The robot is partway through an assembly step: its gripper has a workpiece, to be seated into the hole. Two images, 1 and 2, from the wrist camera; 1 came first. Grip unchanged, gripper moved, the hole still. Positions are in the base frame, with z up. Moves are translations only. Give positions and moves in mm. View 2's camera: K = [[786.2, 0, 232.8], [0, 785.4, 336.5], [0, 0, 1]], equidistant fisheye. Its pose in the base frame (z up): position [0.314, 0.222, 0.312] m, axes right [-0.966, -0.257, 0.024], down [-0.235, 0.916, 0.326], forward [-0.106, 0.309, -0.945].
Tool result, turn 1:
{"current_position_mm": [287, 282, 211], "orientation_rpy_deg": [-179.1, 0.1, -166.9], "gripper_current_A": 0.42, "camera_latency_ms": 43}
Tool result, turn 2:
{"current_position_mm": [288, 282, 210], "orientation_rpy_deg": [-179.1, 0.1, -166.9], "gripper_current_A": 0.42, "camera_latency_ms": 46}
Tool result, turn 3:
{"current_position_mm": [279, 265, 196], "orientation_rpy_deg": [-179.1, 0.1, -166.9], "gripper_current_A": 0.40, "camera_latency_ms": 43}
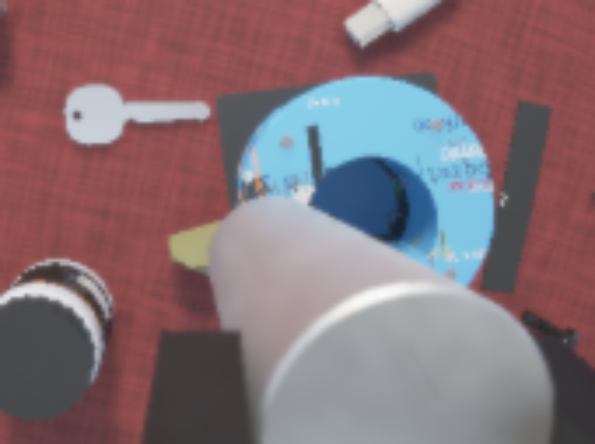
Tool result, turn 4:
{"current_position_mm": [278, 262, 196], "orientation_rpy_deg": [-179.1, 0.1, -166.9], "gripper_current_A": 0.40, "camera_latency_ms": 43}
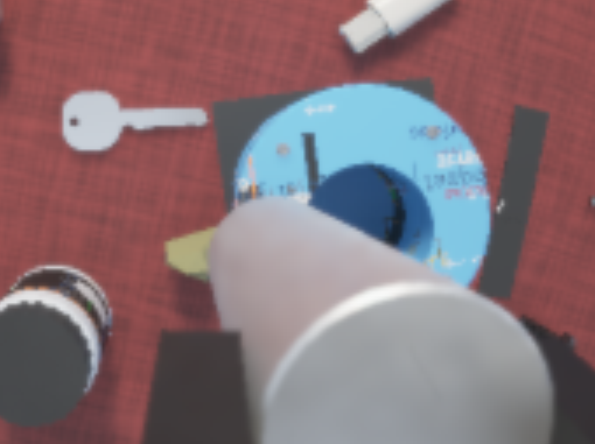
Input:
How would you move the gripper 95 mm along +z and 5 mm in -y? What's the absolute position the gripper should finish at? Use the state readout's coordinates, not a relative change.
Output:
[278, 257, 291]
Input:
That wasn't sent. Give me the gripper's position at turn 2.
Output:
[288, 282, 210]
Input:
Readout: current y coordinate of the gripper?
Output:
262 mm
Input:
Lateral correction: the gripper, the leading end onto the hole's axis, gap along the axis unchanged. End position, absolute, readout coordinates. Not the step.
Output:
[250, 246, 196]
